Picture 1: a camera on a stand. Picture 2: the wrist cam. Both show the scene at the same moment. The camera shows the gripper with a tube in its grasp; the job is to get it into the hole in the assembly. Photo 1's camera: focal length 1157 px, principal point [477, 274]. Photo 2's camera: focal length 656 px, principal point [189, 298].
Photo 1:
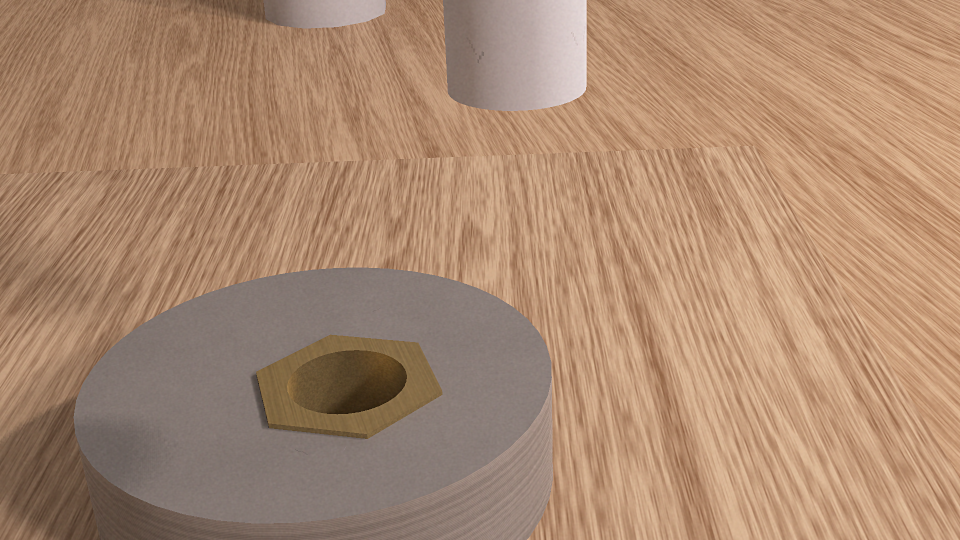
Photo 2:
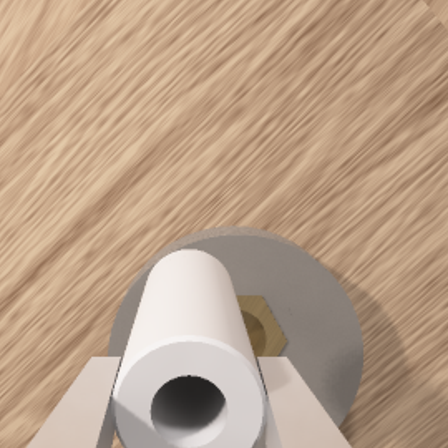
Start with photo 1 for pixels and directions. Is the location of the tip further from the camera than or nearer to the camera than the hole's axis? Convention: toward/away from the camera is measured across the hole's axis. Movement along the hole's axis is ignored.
nearer
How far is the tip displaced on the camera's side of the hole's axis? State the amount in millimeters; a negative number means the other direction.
14
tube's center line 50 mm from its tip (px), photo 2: [189, 339]
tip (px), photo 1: [516, 88]
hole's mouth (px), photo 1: [347, 380]
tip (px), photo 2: [189, 292]
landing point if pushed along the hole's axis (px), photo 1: [524, 402]
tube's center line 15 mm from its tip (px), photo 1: [514, 11]
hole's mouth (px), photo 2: [234, 340]
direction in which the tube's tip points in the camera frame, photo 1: [0.04, 0.89, 0.45]
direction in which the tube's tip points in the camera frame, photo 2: [0.00, -0.23, 0.97]
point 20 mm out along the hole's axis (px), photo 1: [339, 304]
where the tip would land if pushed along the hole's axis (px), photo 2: [189, 254]
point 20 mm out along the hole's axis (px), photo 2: [237, 355]
